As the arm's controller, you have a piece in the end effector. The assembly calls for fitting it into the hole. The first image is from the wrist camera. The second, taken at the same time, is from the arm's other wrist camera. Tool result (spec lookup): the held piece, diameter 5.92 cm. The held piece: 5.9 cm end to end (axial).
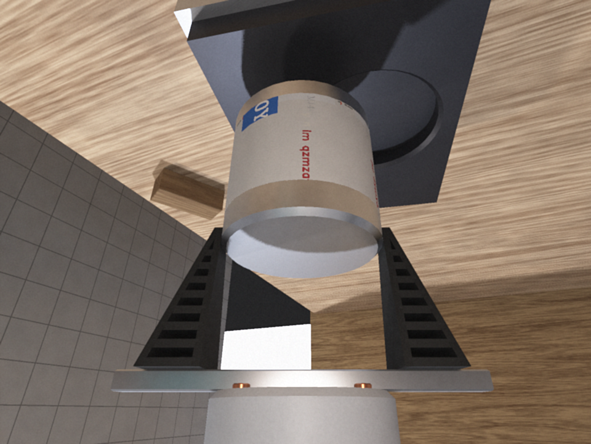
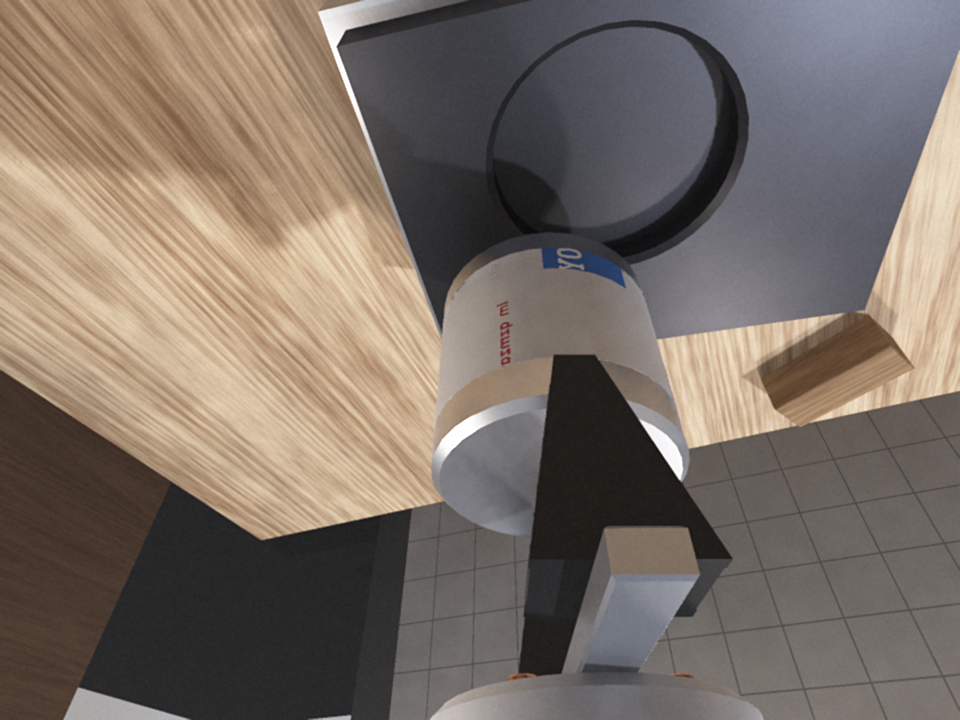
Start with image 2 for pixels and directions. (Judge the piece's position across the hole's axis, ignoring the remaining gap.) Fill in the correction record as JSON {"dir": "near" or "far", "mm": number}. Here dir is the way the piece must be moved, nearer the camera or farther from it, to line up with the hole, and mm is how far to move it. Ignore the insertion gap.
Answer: {"dir": "near", "mm": 30.7}

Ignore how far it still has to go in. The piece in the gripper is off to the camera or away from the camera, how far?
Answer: Away from the camera, 30.7 mm.

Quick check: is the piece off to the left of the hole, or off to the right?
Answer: It's off to the left.
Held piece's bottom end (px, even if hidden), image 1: (302, 132)
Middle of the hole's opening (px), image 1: (371, 128)
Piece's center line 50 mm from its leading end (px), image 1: (302, 230)
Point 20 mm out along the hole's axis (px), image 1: (375, 158)
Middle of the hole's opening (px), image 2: (613, 165)
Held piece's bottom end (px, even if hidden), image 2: (542, 312)
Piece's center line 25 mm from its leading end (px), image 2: (548, 373)
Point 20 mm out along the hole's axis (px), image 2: (625, 202)
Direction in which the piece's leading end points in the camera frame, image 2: [0.00, -0.72, 0.69]
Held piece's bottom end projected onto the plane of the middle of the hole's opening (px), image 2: (538, 270)
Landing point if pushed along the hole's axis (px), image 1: (302, 100)
